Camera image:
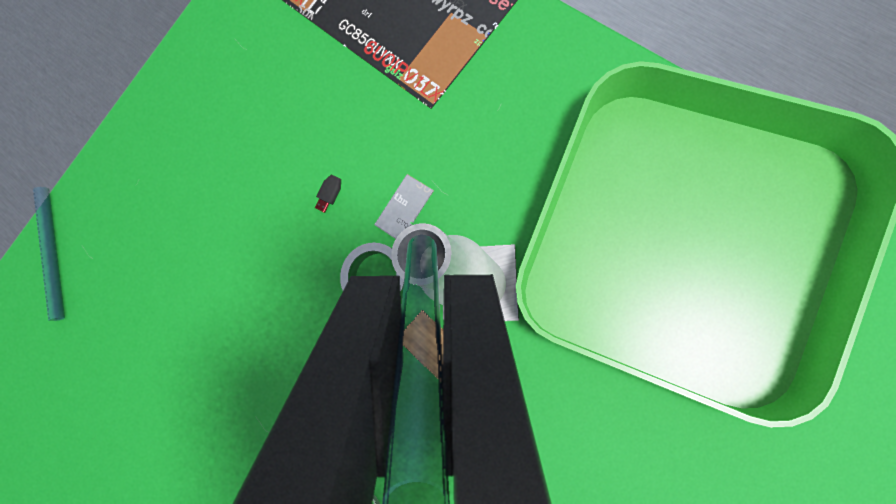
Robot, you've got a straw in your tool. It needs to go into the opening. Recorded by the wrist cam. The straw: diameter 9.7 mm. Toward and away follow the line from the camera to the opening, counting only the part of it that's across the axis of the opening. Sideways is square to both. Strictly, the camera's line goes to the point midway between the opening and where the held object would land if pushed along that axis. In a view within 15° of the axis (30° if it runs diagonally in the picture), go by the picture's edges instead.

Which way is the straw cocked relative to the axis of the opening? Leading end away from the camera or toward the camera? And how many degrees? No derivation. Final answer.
27° away
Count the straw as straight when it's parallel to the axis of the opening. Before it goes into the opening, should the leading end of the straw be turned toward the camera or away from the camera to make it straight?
toward
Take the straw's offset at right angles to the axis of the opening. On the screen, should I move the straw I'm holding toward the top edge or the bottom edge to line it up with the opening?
bottom
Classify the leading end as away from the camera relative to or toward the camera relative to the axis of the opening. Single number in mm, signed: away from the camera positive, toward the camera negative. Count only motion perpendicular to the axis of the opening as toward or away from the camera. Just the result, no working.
-2
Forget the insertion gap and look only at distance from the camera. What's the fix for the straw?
Move it away from the camera.
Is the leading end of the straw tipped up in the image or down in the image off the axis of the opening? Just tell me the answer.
up
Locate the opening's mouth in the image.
(421, 253)
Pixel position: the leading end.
(422, 248)
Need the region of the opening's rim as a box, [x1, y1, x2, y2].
[397, 229, 445, 278]
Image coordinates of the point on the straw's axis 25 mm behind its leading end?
(421, 280)
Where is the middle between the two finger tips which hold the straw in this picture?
(423, 319)
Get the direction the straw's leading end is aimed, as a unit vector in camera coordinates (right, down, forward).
[-0.04, -0.37, 0.93]
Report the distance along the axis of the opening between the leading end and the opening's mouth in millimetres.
10 mm
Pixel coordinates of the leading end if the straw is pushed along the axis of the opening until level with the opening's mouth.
(429, 252)
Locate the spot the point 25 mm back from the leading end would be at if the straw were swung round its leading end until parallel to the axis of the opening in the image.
(398, 235)
